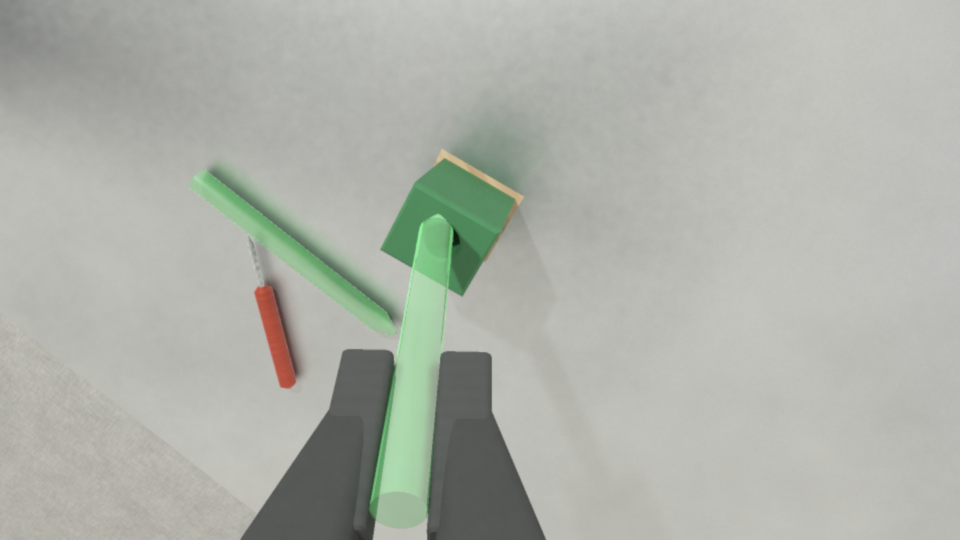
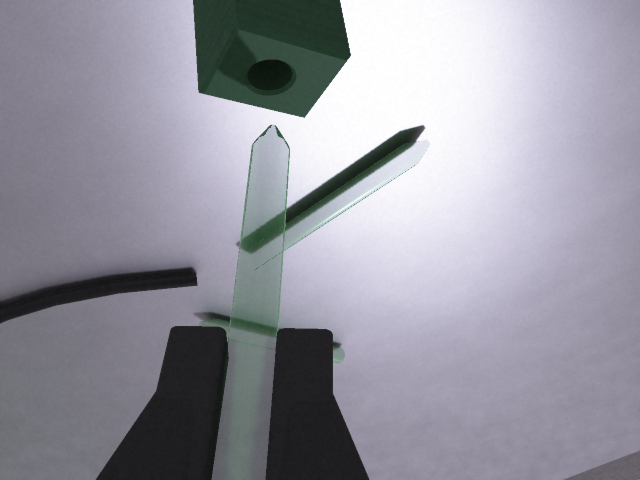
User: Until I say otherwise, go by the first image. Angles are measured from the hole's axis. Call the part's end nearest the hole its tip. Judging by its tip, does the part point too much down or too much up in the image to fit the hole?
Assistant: up

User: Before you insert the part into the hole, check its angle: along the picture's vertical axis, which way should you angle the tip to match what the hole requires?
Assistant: Down

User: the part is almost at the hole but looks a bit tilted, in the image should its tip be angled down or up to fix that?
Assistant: its tip should be angled down.

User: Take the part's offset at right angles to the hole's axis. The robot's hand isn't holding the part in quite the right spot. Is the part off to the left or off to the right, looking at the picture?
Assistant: It's off to the right.

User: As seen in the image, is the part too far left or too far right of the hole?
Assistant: Too far right

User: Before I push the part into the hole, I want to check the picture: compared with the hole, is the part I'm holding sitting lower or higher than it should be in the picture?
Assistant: higher

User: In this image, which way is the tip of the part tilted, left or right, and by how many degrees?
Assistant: Left, 8 degrees

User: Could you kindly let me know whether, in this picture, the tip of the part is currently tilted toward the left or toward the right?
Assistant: The tip is tilted toward the left.

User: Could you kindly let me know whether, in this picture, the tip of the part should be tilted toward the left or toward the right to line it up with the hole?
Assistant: The tip should be tilted toward the right.
